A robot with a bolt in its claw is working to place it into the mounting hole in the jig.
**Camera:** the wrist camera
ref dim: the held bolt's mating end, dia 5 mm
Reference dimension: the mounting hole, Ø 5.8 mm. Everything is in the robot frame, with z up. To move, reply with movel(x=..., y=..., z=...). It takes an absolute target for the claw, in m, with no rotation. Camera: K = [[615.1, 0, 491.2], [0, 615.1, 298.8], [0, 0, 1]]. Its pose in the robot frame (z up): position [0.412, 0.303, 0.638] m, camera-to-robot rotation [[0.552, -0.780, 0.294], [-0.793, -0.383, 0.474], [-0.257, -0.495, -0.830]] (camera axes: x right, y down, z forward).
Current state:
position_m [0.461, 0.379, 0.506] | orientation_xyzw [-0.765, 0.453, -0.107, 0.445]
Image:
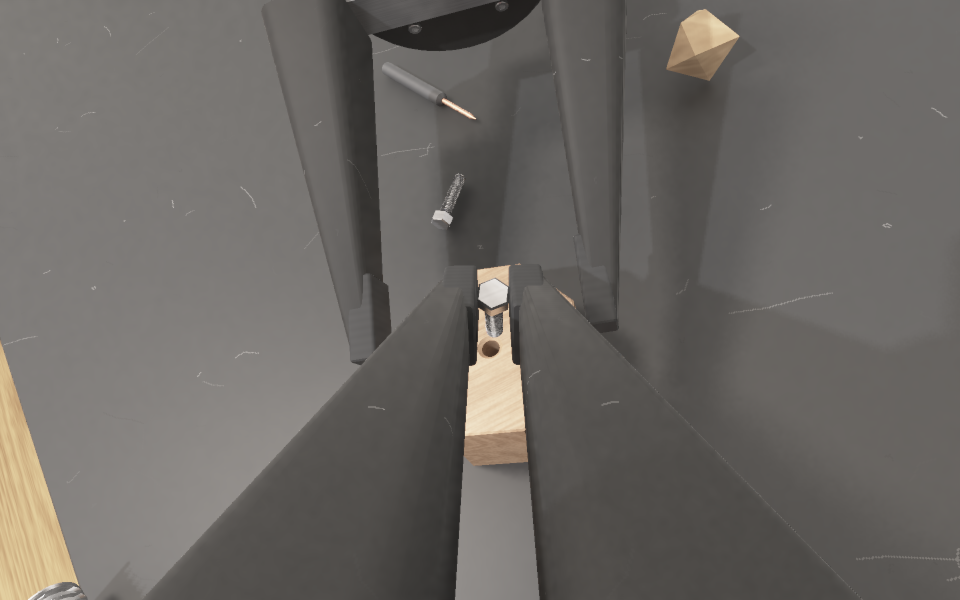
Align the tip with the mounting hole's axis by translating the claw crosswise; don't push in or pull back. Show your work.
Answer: Now at [0.461, 0.379, 0.506]
Move by [0.000, 0.007, 0.000]
x: 0.461 + 0.000 = 0.461
y: 0.379 + 0.007 = 0.386
z: 0.506 + 0.000 = 0.506
Answer: movel(x=0.461, y=0.386, z=0.506)
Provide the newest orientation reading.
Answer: [-0.765, 0.453, -0.107, 0.445]
